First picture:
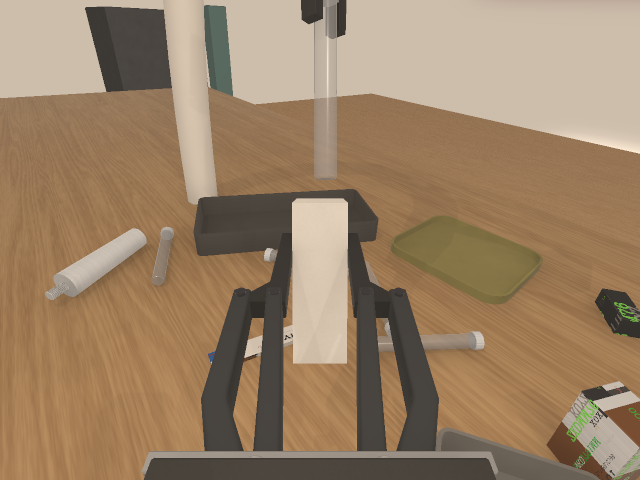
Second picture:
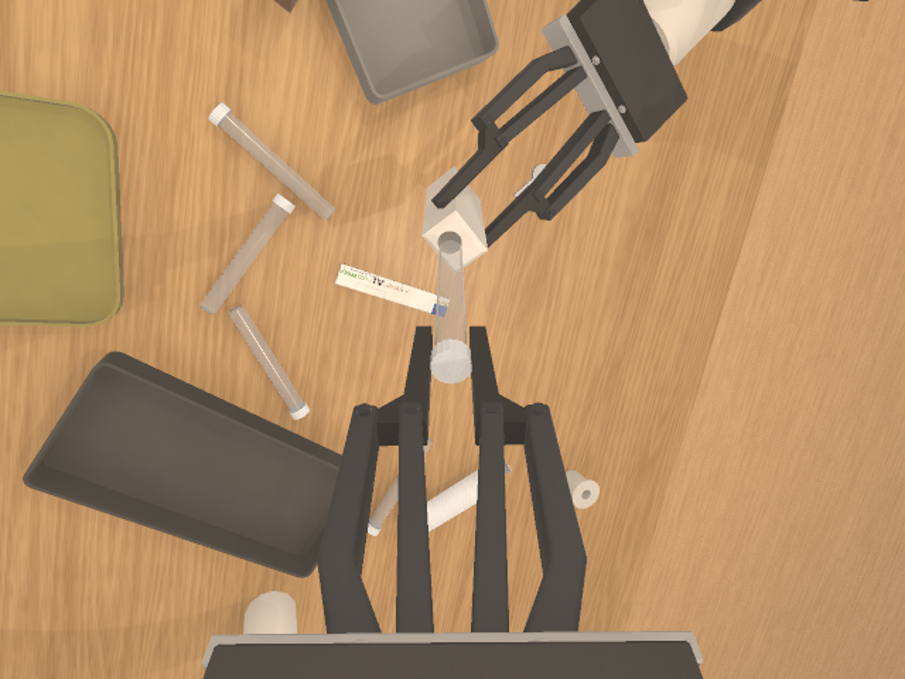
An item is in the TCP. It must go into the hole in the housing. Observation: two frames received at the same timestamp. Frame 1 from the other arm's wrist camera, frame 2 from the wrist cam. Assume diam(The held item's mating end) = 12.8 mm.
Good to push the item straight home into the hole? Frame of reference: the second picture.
Yes. It's lined up and straight, so guide it straight in.
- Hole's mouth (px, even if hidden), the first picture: [325, 199]
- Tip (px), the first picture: [325, 179]
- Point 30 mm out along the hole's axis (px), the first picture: [325, 146]
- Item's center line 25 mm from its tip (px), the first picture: [325, 135]
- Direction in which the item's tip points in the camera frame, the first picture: [0.00, 1.00, 0.08]
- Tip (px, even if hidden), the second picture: [450, 250]
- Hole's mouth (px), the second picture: [449, 242]
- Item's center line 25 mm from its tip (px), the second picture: [450, 270]
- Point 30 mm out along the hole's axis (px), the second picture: [449, 265]
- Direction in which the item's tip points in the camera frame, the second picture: [-0.01, -0.56, 0.83]
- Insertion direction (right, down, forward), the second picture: [-0.01, -0.56, 0.83]
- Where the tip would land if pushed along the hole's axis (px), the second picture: [450, 242]
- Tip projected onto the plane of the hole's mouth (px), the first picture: [325, 199]
